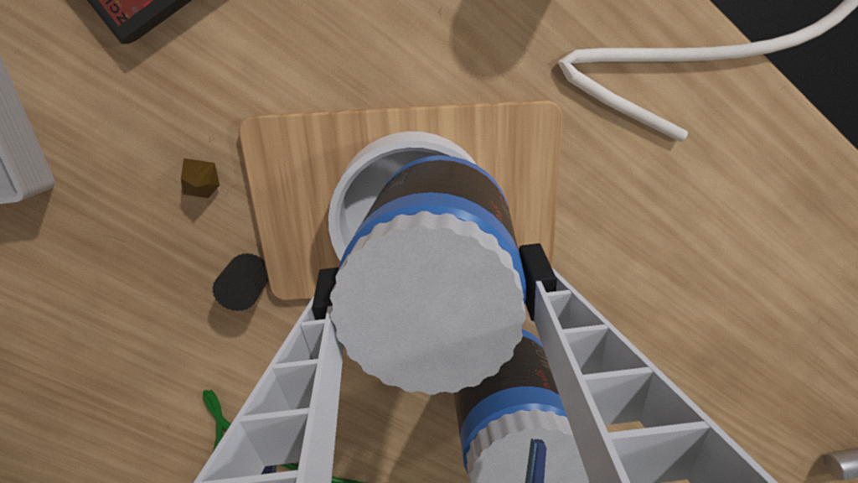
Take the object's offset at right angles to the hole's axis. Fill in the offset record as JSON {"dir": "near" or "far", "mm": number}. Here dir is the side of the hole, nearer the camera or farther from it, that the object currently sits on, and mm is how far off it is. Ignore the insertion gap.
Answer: {"dir": "near", "mm": 2.7}
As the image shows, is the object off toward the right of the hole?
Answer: Yes
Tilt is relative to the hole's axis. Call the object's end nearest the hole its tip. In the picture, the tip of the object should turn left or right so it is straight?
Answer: left
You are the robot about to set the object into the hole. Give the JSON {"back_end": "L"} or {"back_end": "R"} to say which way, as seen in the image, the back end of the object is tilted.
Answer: {"back_end": "L"}
